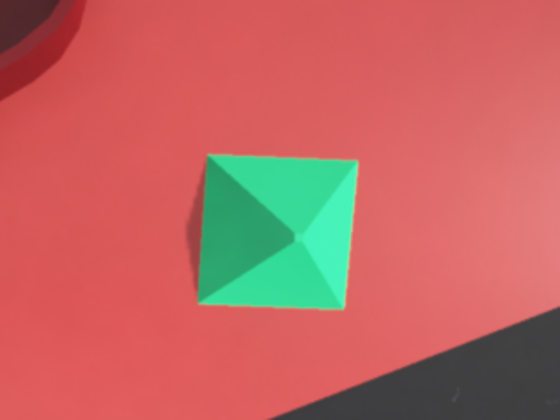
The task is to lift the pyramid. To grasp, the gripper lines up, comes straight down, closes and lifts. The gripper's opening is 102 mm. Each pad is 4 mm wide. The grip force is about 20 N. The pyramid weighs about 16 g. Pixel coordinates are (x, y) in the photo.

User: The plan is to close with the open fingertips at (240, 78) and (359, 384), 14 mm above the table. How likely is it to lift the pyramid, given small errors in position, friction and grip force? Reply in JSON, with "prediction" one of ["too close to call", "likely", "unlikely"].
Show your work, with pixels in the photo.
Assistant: Way in: clear.
The fingers overlap it by 8 mm from their tips.
They meet a corner or a slope.
That's too steep for friction to hold.
Answer: {"prediction": "unlikely"}
